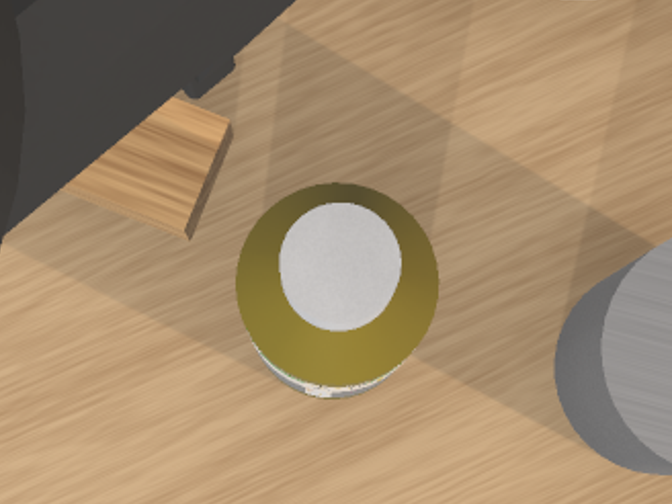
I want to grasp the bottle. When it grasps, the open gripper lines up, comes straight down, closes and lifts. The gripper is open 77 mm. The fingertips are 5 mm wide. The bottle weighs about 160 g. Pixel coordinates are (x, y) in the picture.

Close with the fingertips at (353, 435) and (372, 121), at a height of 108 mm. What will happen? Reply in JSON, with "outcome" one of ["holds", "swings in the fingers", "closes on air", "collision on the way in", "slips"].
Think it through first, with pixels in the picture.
Way in: clear.
The fingers overlap it by 21 mm from their tips.
Width at the pads: 26 mm
Once gripped, the pads press on it about 10° from head-on.
Weight: about 160 g
Center of mass: (335, 298), 6 mm horizontally from the middle of where it's gripped
The pads can hold that.
Answer: {"outcome": "holds"}
